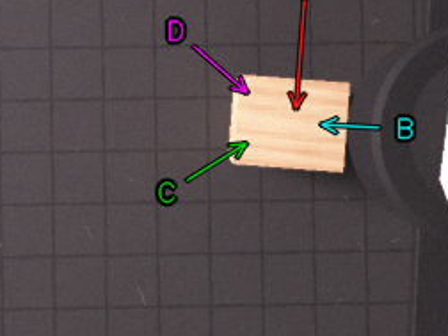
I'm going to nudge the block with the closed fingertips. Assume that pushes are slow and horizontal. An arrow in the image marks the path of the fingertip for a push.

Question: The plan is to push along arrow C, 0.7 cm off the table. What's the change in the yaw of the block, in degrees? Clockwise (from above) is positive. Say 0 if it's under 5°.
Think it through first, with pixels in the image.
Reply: The push goes from [187, 180] to [245, 143].
In the image, it goes mostly right.
The center of mass is at [284, 122].
The push's line passes through the center of mass.
Pushing right, through the center of mass, slides it with almost no turn.
Answer: 0
